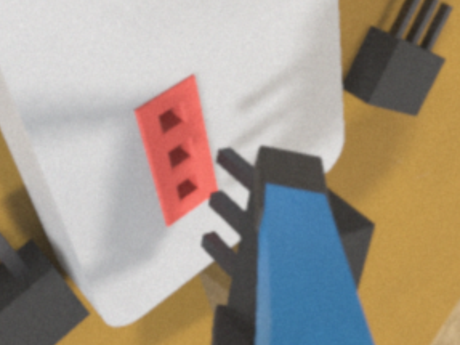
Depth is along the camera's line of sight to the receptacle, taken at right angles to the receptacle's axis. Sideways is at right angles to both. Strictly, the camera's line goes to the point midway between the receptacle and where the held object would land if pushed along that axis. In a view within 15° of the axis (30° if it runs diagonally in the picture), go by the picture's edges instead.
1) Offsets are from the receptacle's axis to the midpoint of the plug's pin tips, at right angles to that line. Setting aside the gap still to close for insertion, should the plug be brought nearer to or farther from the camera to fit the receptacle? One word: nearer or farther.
nearer

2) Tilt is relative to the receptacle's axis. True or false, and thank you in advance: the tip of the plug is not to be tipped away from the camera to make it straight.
True

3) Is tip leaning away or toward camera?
away

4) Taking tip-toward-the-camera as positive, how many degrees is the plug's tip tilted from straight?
-6 degrees

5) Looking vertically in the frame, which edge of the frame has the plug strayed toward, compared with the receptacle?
The bottom edge

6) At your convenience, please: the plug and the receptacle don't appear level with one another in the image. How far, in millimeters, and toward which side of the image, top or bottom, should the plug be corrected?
Toward the top, 2 mm

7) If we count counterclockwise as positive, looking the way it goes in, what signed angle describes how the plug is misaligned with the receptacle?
-24°

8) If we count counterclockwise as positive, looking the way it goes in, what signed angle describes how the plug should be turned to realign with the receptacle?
24°
